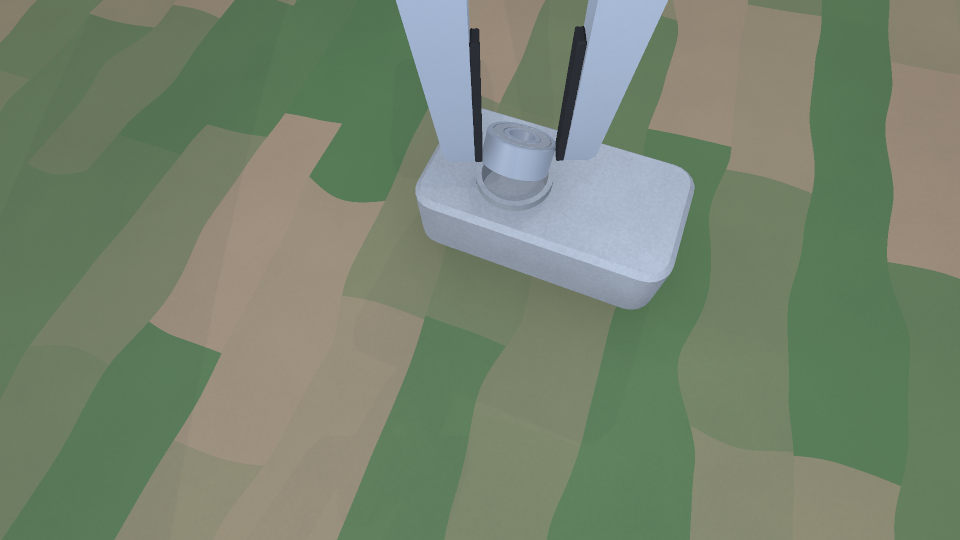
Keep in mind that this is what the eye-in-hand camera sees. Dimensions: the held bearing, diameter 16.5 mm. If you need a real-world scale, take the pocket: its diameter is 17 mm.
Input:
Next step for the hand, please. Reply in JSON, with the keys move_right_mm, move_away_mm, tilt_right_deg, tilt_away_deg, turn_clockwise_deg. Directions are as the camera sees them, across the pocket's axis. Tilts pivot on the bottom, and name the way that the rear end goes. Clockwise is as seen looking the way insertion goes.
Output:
{"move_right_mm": 0.3, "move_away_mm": 2.8, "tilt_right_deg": -11, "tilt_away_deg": -29, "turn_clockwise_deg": 0}
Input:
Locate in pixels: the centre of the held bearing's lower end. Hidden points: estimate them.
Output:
[514, 164]
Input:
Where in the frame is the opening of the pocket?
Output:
[514, 173]
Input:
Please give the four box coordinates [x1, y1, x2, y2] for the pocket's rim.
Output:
[481, 146, 548, 200]
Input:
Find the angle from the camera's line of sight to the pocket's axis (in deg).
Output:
37°
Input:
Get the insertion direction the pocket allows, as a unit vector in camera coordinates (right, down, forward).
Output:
[0.02, 0.44, 0.90]
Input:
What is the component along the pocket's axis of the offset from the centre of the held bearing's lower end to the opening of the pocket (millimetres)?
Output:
7 mm
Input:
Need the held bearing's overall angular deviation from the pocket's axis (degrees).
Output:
31°
